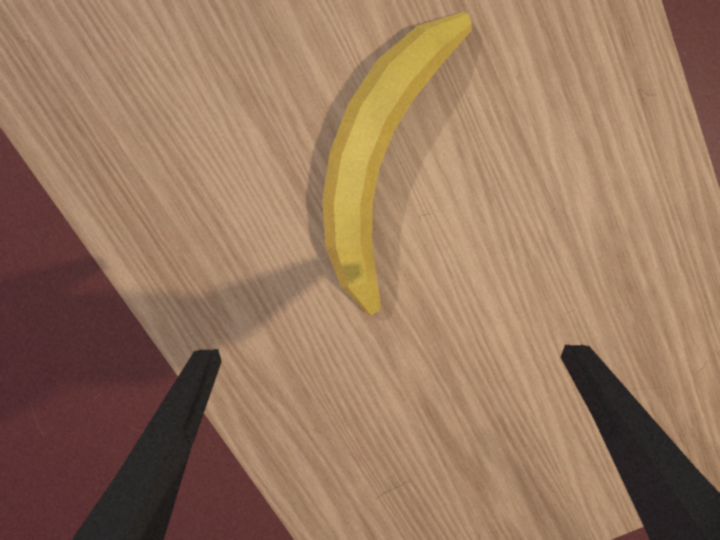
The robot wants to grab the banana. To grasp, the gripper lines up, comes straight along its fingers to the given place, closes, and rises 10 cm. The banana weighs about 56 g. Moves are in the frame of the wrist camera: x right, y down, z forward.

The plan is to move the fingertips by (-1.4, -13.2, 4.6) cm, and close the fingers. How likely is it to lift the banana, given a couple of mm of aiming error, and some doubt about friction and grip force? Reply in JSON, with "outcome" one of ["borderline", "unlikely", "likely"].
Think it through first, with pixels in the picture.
Open fingertips: (223, 18) and (475, 15)
Their height above the table: 3.8 cm
Way in: clear.
Between the pads: nothing. They close 2.8 cm short of it.
Answer: {"outcome": "unlikely"}

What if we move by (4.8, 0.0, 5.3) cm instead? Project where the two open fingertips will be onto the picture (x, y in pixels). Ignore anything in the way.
(370, 330) and (612, 327)

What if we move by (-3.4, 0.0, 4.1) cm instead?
(170, 334) and (430, 331)
